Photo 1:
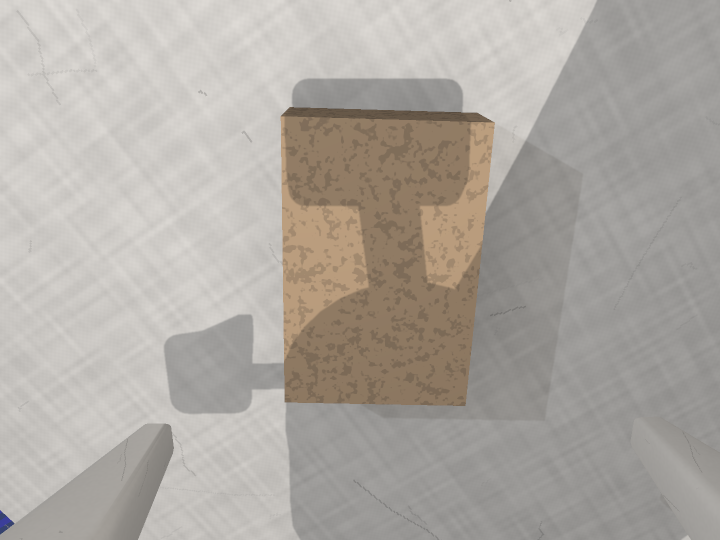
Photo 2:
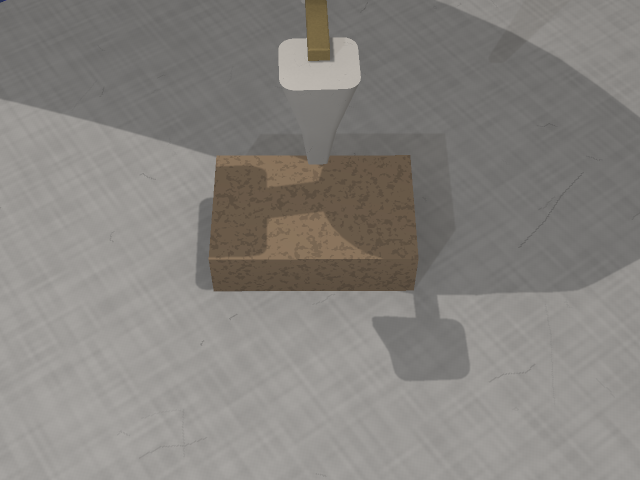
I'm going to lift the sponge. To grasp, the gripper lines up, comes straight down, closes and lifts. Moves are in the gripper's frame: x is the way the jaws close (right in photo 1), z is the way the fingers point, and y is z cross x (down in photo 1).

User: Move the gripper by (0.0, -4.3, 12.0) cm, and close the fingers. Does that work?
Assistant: Yes
